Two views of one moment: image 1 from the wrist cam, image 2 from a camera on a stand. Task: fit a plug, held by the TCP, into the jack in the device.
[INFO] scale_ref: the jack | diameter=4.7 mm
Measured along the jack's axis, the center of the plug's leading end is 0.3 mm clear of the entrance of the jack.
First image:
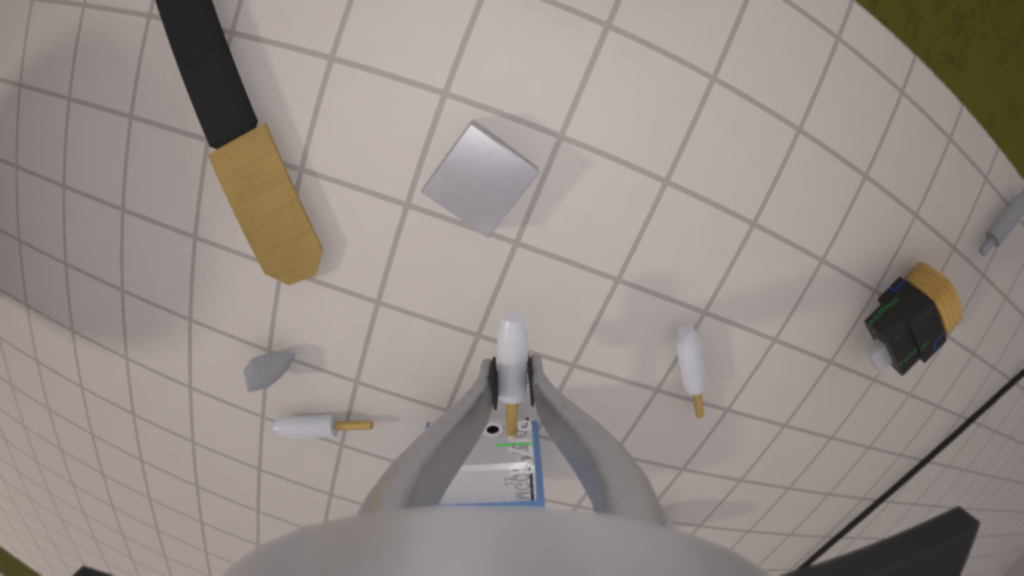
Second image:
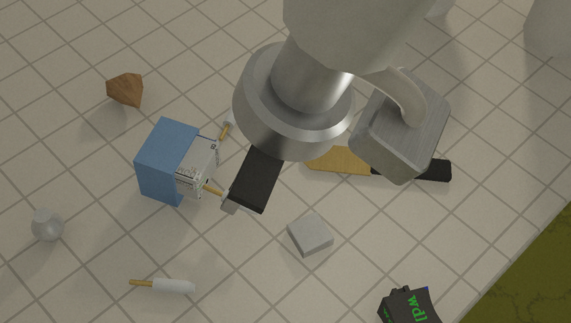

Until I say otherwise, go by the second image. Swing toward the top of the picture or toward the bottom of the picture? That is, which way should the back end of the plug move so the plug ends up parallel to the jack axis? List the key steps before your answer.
Tip at (203, 186)
10 mm back along its center line: (214, 191)
If it were straight, that would be at (215, 190)
The difference has a component of 1.0 px toward the bottom of the picture
At about 1.3 px/mm, that's 1.0 / 1.3 = 0.8 mm
Its back end leans asin(0.8 / 10) = 5° that way, so its tip points toward the top of the picture
So: Up
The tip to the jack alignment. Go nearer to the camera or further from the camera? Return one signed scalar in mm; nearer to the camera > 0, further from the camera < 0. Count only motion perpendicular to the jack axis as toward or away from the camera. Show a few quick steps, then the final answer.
The second image: tip at (203, 186), jack at (207, 181)
The first image: tip at (511, 433), jack at (492, 429)
Let g be the gap along the axis, d the offset away from the second image's camera, and s the offset downward in the second image
s ≈ 4.6 mm
In the second image it looks -1.4 mm out along the axis: 0.96 g + 0.27 d = -1.4
In the first image it looks 6.7 mm across the axis (right is positive): -0.41 d + 0.91 s = 6.7
Solving: g = 0.3 mm, d = -6.1 mm
So: -6.1
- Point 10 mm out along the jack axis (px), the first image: (490, 409)
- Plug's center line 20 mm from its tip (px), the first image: (512, 390)
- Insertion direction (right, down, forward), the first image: [0.06, 0.90, 0.43]
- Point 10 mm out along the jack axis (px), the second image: (218, 185)
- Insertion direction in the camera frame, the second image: [-0.93, -0.32, 0.17]
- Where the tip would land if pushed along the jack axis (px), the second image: (203, 186)
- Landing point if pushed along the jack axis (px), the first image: (511, 434)
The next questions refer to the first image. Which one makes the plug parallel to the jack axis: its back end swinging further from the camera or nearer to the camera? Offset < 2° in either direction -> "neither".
neither
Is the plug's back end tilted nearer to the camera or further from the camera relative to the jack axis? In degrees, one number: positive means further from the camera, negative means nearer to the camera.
1
